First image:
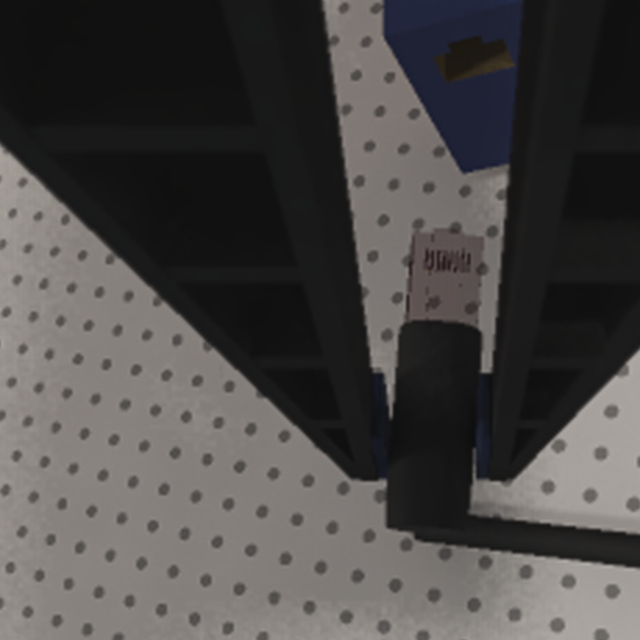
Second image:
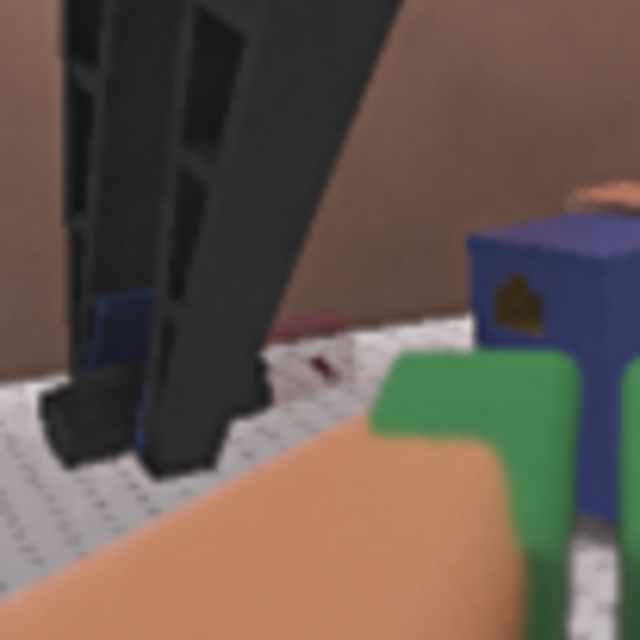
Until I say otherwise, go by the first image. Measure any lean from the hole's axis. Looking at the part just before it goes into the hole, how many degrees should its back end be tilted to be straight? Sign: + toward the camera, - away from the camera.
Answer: +7°
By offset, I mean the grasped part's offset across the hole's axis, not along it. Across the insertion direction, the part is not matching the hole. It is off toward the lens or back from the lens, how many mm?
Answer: Back from the lens, 2.1 mm.
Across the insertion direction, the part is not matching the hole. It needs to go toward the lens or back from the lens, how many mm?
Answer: Toward the lens, 2.1 mm.
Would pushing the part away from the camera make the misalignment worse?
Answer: Yes
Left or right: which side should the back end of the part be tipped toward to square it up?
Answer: Right
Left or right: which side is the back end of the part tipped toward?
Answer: Left
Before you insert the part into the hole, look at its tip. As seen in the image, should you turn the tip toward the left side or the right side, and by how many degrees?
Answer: The left side, 7 degrees
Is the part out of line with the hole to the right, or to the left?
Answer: left
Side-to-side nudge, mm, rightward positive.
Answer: 5.7 mm
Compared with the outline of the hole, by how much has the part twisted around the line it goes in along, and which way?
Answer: Clockwise, 19°.
